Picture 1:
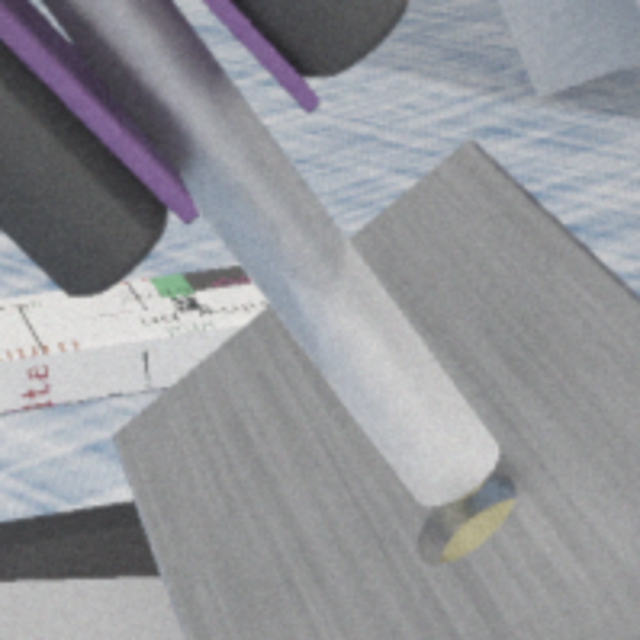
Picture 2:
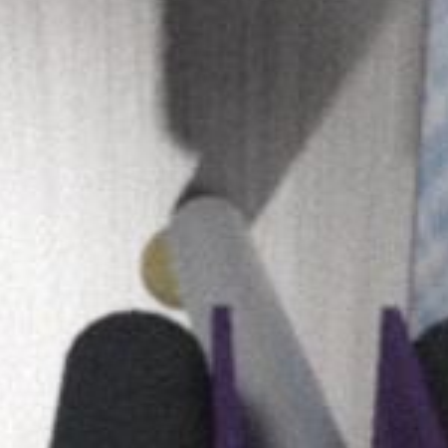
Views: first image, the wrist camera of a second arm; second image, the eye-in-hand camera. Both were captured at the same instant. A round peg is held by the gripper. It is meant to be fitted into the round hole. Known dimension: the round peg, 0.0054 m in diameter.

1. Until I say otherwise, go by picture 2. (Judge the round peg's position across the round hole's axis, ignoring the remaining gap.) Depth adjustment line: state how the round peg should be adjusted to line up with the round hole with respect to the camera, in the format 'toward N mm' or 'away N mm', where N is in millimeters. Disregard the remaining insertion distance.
away 2.4 mm
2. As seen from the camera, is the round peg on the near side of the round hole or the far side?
near
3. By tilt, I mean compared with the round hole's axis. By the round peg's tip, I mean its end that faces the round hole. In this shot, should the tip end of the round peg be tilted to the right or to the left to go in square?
It should be tilted to the right.
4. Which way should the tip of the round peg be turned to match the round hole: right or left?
Right
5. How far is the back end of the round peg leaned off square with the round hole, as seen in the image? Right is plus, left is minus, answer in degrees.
4°
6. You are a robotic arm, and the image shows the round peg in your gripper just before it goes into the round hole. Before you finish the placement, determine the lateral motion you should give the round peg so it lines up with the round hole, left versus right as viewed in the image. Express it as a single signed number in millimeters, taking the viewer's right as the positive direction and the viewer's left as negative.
-1.5 mm
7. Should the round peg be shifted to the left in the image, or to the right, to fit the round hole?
It should be shifted to the left.
